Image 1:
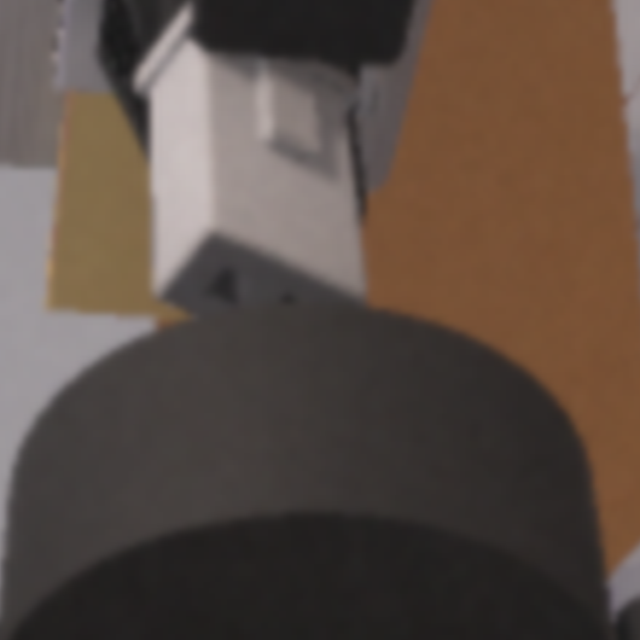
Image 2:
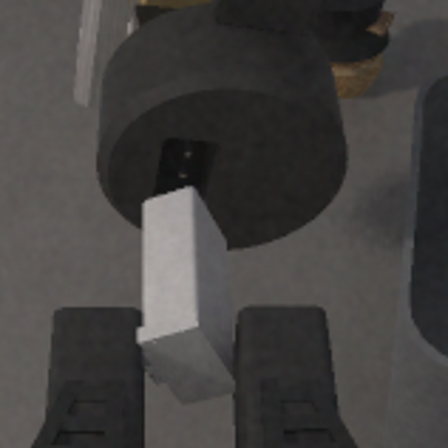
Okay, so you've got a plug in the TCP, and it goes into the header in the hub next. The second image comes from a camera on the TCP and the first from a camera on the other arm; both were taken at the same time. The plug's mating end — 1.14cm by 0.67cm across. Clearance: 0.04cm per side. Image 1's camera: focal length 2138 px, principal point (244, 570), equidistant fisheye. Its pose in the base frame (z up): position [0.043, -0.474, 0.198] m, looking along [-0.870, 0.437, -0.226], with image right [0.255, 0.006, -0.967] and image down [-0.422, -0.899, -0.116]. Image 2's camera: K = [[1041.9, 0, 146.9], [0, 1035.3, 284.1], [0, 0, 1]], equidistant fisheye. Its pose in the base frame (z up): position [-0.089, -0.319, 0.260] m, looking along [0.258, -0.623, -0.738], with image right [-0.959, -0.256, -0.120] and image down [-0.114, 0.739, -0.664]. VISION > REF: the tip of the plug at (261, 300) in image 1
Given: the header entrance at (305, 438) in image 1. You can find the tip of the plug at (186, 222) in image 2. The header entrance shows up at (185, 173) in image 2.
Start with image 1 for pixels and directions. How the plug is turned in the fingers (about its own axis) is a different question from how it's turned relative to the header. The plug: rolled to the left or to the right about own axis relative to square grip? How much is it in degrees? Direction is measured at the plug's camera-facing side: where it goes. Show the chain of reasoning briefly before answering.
Across its leading end, its midline runs from (178, 263) to (341, 335)
Square in the fingers, that would run from (165, 292) to (356, 307)
So it's rolled about 24° to the right
Answer: right, 24°
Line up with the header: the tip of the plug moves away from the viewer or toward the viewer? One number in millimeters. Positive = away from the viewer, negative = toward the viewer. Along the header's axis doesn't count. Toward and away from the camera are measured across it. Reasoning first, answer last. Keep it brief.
Image 1: leading end at (261, 300), header at (305, 438)
Image 2: leading end at (186, 222), header at (185, 173)
Let g be the gap along the axis, d the offset away from image 1's camera, and s the offset to the right in image 1
s ≈ -2.4 mm
In image 1 it looks 8.3 mm out along the axis: 0.72 g - 0.69 d - 0.01 s = 8.3
In image 2 it looks 0.0 mm across the axis (right is positive): 0.98 d - 0.2 s = 0.0
Solving: g = 11.0 mm, d = -0.5 mm
Answer: 0.5
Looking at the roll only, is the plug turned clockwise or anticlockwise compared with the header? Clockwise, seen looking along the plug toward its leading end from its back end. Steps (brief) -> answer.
Across its leading end, its midline runs from (178, 263) to (341, 335)
Matched to the header, that would run from (165, 302) to (357, 297)
So it's rolled about 32° anticlockwise
Answer: anticlockwise
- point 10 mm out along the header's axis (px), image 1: (302, 316)
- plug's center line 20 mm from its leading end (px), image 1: (248, 96)
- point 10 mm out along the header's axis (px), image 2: (186, 229)
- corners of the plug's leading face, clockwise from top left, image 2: (141, 200), (193, 183), (228, 243), (179, 257)
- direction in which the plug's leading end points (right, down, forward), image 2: [0.00, -0.76, 0.65]
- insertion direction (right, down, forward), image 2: [0.01, -0.78, 0.62]
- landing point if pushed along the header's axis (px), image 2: (184, 159)
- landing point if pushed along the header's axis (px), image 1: (262, 433)
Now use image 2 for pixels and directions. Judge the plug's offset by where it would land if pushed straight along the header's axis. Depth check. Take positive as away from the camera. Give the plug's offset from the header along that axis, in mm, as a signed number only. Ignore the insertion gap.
-2.5
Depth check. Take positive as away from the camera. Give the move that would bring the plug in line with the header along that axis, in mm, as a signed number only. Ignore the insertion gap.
+2.5
